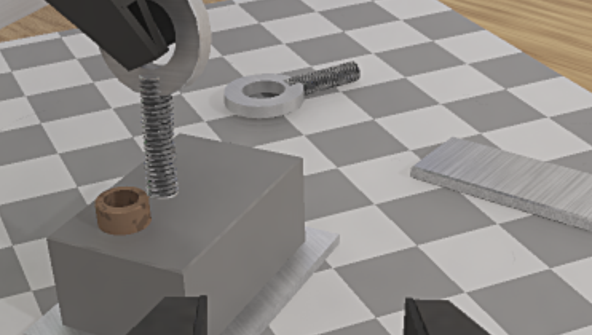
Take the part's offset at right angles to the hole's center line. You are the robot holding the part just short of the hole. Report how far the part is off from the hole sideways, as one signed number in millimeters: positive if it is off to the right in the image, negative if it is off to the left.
+10.3 mm
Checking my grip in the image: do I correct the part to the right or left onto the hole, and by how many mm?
Left, 10.3 mm
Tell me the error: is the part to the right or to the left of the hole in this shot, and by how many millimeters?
To the right, 10.3 millimeters
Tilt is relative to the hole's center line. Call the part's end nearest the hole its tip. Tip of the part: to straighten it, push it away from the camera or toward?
Away
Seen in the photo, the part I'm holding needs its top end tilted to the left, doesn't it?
Yes
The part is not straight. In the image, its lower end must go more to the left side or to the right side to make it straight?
right
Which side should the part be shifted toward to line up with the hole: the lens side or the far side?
the far side
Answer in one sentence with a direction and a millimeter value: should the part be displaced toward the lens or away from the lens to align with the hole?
It should be displaced 5.5 mm away from the lens.
